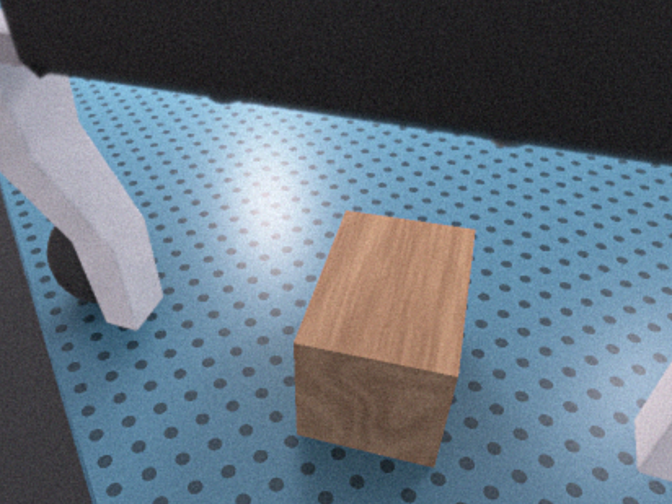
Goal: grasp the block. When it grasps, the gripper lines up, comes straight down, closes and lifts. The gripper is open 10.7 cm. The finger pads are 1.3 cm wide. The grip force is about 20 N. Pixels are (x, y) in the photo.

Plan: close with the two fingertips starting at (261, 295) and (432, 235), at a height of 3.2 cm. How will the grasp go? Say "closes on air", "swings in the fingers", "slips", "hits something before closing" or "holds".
slips
